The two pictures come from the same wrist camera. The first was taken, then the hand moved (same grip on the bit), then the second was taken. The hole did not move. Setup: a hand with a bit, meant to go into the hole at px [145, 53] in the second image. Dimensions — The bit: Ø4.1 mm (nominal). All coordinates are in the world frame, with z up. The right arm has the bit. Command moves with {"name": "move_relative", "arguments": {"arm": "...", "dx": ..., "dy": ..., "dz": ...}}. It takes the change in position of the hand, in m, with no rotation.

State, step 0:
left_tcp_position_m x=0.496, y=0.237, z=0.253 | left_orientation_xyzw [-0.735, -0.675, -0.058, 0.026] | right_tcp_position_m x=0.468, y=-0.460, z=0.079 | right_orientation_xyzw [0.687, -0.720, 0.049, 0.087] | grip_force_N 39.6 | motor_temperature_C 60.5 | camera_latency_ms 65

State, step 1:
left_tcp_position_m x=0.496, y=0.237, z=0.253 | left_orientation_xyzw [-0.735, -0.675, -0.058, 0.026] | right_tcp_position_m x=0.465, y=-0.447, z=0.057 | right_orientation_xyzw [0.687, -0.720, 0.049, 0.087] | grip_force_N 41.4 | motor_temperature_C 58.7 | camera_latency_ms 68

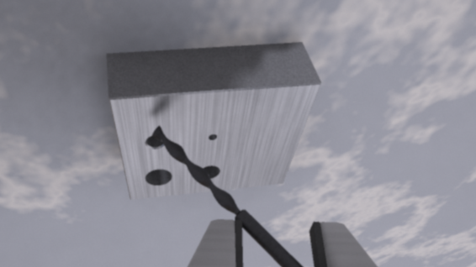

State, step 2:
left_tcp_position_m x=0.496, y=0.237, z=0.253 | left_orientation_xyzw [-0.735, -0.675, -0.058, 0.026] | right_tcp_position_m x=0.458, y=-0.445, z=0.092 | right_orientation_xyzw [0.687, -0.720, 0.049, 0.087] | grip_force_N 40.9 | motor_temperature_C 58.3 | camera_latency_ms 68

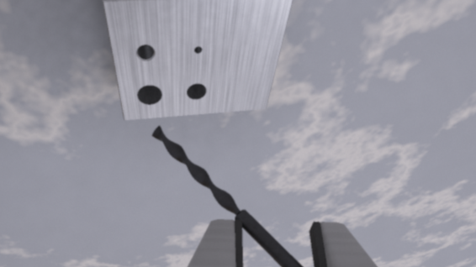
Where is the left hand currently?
x=0.496, y=0.237, z=0.253
